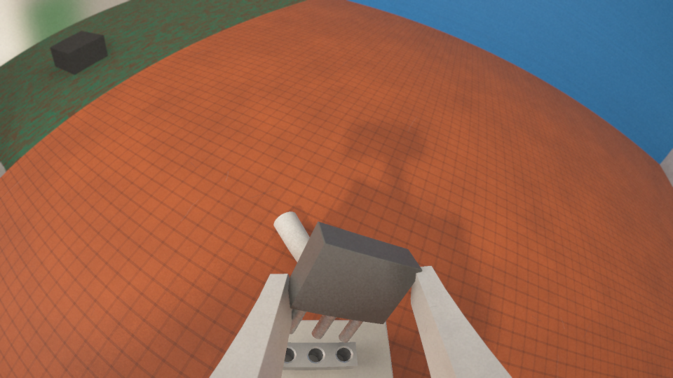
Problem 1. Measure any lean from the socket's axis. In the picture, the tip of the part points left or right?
left
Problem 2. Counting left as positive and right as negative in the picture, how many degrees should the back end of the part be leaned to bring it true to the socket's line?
17°
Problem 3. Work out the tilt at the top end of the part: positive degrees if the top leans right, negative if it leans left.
+17°
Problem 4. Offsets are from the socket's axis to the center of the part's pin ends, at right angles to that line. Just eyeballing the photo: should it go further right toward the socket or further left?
It should go further right.
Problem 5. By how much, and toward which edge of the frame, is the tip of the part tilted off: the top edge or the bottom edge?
26° toward the bottom edge
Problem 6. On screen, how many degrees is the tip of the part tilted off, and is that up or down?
26°, down
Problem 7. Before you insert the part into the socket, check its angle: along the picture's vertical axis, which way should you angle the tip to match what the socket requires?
Up
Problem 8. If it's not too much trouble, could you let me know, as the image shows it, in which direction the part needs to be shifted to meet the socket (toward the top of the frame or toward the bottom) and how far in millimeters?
Toward the bottom of the frame, 6.7 mm
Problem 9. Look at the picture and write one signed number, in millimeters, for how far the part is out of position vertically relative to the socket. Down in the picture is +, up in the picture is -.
-6.7 mm
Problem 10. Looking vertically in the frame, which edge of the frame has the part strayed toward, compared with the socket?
The top edge
